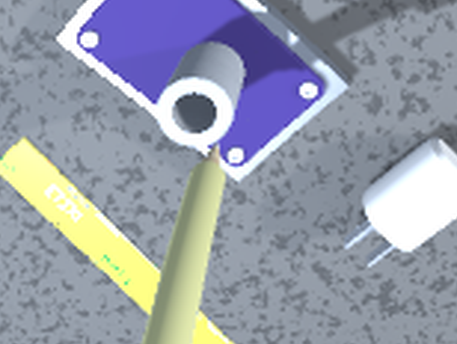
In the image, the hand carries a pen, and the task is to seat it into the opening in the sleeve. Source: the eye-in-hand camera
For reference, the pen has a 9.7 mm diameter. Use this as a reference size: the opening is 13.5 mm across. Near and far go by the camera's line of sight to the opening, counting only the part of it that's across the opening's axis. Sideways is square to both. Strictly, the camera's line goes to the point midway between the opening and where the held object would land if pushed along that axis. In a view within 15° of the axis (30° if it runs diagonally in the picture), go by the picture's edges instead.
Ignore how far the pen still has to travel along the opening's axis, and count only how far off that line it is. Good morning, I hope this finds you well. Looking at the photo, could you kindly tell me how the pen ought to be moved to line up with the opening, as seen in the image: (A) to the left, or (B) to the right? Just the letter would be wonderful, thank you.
A

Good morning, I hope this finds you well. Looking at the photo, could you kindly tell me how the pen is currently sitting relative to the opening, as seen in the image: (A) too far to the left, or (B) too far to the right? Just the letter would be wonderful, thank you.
B

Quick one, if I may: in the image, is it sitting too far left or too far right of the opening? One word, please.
right

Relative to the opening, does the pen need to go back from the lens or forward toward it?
Forward toward the lens, 6.1 mm.

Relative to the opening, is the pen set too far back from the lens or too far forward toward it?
Too far back from the lens, 6.1 mm.
